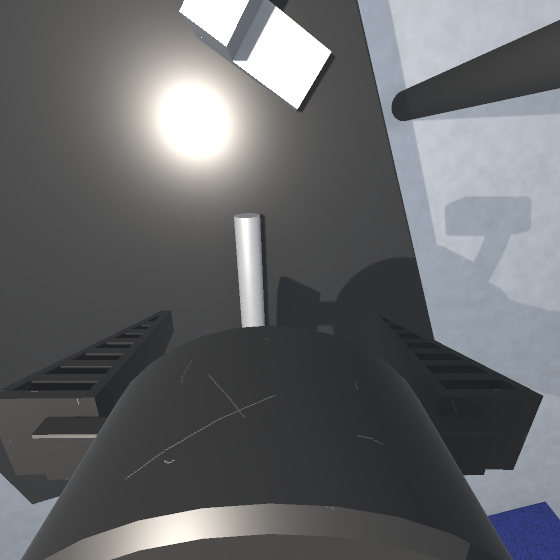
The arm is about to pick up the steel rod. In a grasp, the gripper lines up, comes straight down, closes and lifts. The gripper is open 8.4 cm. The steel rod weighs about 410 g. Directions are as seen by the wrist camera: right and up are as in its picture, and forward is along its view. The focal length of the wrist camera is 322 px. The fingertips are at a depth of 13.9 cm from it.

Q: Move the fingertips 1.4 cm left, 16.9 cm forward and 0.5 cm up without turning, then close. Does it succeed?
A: Yes

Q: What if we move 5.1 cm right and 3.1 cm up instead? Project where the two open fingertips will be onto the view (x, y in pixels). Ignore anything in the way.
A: (292, 248) and (485, 250)

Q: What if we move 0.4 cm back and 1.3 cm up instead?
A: (169, 290) and (369, 291)

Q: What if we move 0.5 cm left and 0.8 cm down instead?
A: (160, 339) and (355, 339)

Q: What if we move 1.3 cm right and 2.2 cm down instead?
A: (202, 373) and (396, 372)

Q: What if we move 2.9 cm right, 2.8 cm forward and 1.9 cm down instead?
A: (246, 351) and (408, 351)

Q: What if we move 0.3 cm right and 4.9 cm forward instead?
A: (206, 310) and (350, 310)

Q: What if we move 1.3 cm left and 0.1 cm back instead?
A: (141, 321) and (338, 321)

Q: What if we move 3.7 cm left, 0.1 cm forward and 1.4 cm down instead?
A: (87, 354) and (283, 354)
